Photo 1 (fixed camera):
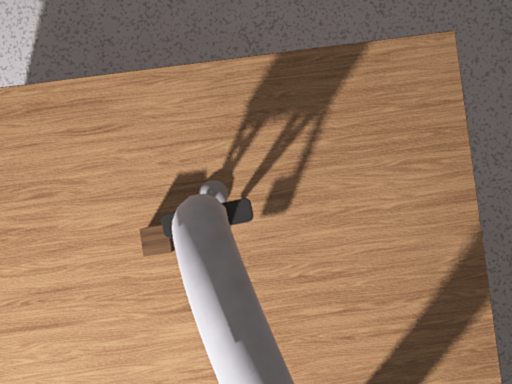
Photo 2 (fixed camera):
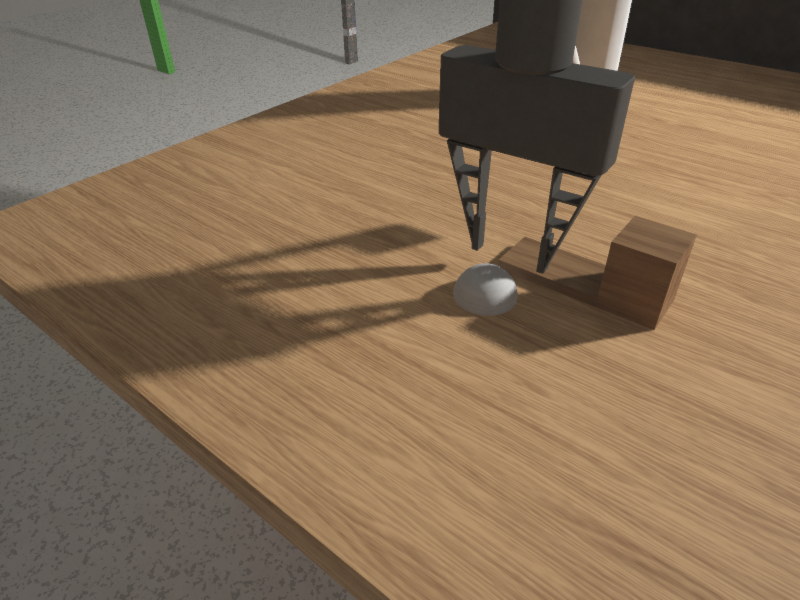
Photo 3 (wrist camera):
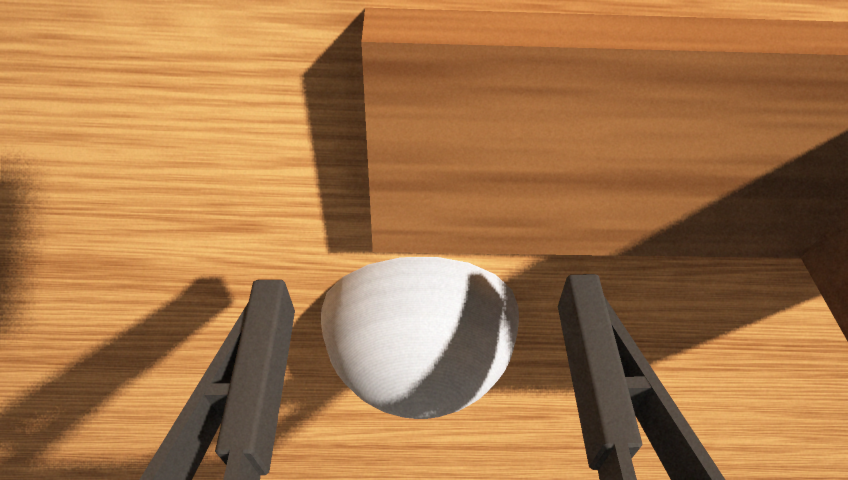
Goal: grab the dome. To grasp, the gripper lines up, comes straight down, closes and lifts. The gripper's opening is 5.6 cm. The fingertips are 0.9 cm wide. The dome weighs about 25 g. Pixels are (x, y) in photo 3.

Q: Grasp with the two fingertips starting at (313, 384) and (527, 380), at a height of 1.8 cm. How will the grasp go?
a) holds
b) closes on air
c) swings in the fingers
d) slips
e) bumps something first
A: d
